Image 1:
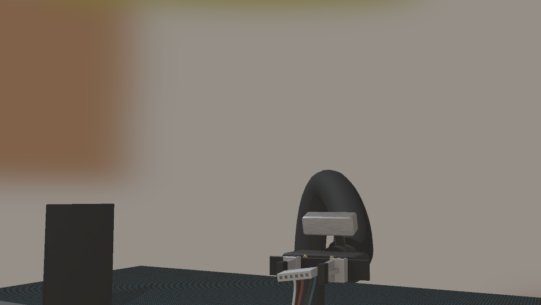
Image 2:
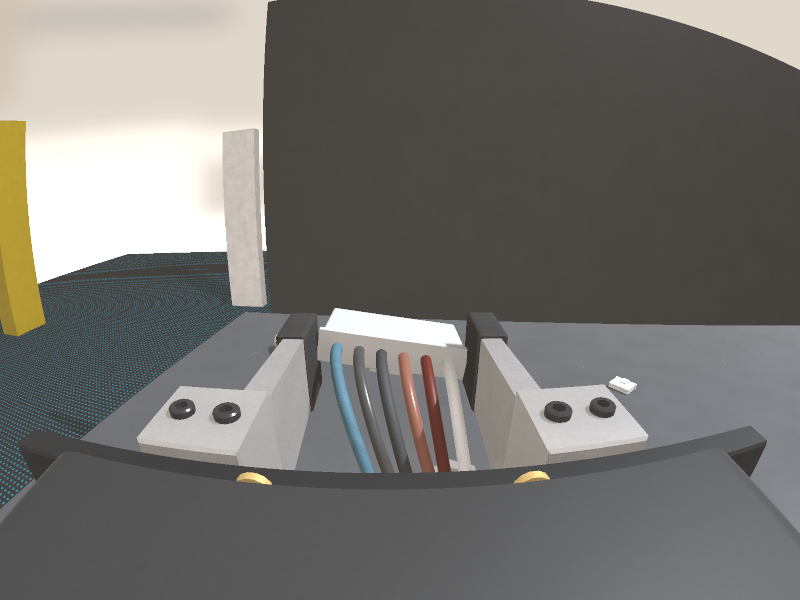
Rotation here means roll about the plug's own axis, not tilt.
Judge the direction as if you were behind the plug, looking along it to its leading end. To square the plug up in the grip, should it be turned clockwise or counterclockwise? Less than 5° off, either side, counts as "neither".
Counterclockwise

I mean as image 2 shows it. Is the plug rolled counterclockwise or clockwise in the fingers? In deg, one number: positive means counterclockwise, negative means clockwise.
-8.5

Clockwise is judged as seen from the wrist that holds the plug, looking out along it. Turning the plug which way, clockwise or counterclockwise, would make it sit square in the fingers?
Counterclockwise
